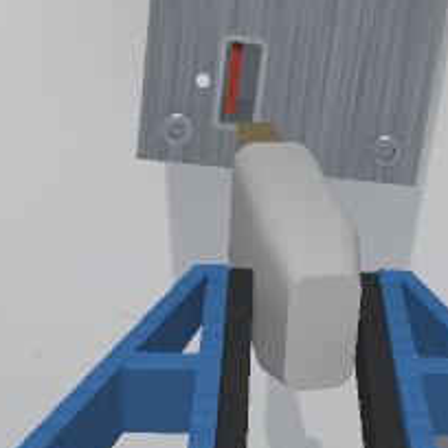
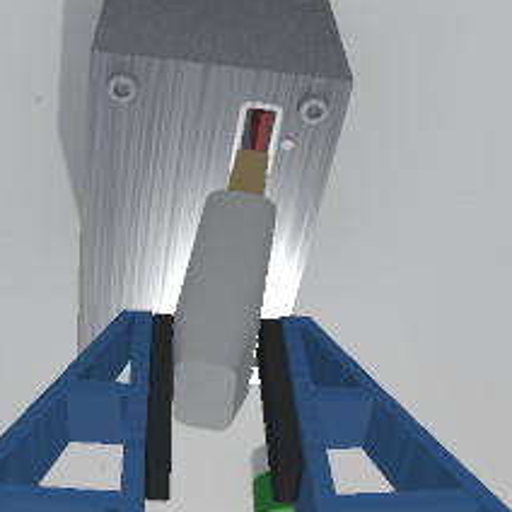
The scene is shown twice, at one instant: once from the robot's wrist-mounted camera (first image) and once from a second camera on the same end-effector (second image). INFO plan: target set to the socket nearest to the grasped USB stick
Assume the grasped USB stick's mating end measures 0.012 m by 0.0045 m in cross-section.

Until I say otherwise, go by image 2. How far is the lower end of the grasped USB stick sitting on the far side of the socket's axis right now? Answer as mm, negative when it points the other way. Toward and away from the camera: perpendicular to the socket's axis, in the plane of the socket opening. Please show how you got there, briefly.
Image 2: tip at (249, 184), socket at (255, 140)
Image 1: tip at (252, 166), socket at (239, 83)
Let g be the gap along the axis, d the offset away from image 2's camera, and s the offset to the right in image 2
s ≈ -1.5 mm
In image 2 it looks 6.1 mm out along the axis: 0.57 g + 0.82 d + 0.01 s = 6.1
In image 1 it looks 10.2 mm out along the axis: 0.29 g - 0.94 d + 0.19 s = 10.2
Solving: g = 18.5 mm, d = -5.4 mm
Answer: -5.4
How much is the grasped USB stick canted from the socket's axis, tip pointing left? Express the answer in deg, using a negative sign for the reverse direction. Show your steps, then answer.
Tip at (249, 184)
30 mm back along its center line: (215, 340)
If it were straight, that would be at (261, 346)
The difference has a component of 44.7 px left
At about 8.9 px/mm, that's 44.7 / 8.9 = 5.0 mm
Its tail end leans asin(5.0 / 30) = 10° that way, so its tip points right
Answer: -10
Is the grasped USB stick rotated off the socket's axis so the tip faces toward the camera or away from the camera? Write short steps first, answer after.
If it were straight, the grasped USB stick would be seen about 38° from end-on
It's seen about 37° from end-on
Its tail end leans 38 - 37 = 1° toward the camera, so its tip points away from the camera
Answer: away
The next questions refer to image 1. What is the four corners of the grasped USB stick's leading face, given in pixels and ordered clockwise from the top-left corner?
(237, 121), (273, 121), (268, 209), (232, 210)
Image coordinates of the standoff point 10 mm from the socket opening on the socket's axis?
(237, 105)
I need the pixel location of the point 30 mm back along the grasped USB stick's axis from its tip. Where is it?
(302, 286)
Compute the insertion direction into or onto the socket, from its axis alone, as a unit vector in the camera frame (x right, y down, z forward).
[-0.10, -0.28, 0.95]
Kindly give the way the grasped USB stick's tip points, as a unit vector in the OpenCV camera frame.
[-0.26, -0.29, 0.92]
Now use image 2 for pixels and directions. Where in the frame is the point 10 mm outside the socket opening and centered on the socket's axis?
(259, 177)
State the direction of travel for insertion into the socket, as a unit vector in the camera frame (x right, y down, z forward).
[-0.06, -0.57, 0.82]
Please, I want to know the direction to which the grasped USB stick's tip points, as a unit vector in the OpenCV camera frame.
[0.11, -0.55, 0.83]
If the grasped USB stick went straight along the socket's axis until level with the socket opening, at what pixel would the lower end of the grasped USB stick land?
(244, 113)
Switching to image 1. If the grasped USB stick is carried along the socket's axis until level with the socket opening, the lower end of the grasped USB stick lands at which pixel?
(254, 118)
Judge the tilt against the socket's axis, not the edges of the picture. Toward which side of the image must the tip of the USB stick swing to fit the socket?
Right
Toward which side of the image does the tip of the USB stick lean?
Left
